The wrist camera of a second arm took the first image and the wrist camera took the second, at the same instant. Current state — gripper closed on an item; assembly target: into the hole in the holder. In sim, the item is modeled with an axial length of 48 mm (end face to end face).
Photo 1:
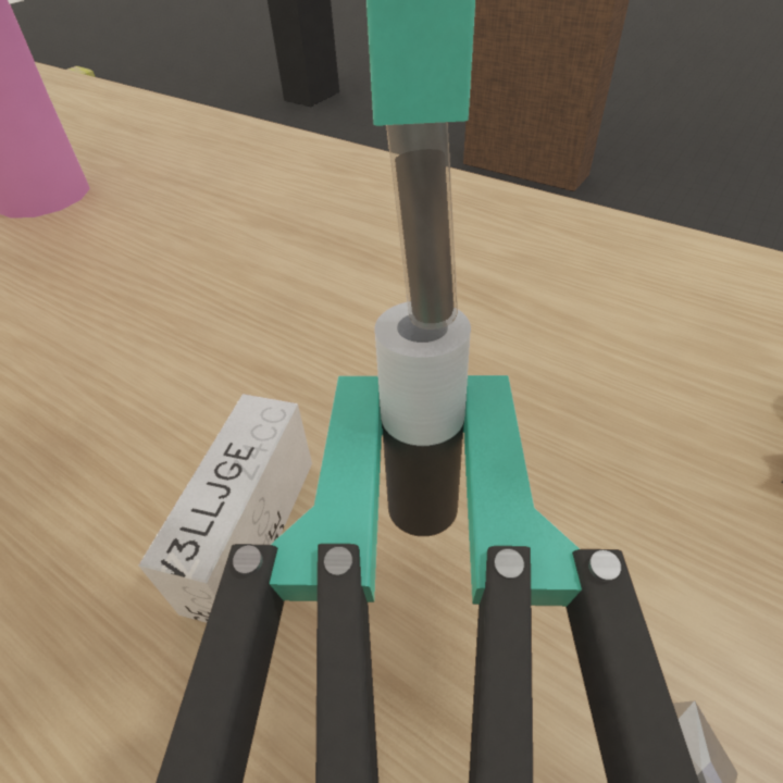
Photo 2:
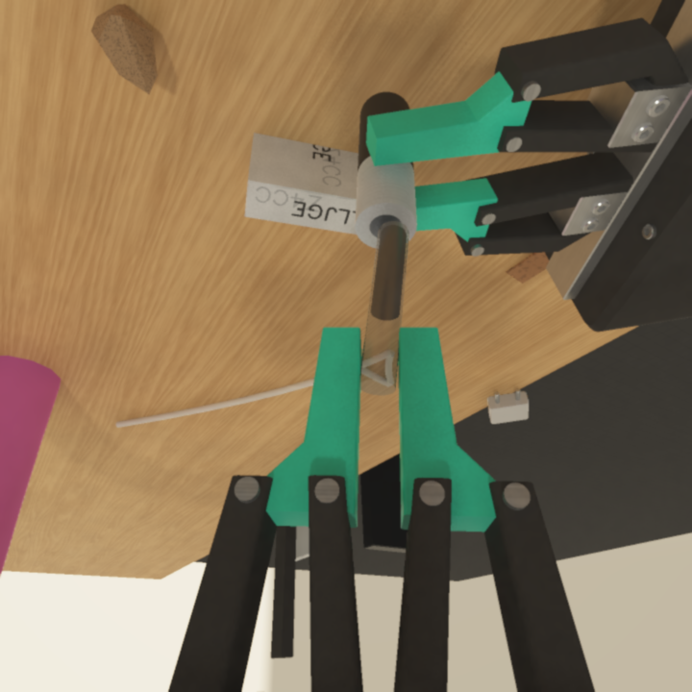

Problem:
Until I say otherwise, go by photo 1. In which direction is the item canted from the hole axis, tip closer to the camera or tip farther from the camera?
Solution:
closer

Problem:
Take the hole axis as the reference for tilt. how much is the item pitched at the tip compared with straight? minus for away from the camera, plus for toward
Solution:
+5.0°

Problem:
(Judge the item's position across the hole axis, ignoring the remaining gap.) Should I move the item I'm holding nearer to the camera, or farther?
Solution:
I should move it farther.

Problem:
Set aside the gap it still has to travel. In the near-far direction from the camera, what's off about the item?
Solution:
It's too near the camera.

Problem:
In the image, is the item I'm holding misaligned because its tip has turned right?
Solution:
Yes
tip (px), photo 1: (433, 317)
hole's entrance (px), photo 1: (422, 327)
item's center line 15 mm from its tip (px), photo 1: (426, 235)
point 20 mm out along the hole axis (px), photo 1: (422, 223)
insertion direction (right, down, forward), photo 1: [0.04, 0.74, 0.68]
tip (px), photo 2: (394, 231)
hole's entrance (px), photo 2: (385, 227)
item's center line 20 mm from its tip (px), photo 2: (387, 290)
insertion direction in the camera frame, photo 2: [0.04, -0.83, 0.55]
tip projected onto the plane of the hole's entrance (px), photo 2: (393, 222)
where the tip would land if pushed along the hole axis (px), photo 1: (433, 333)
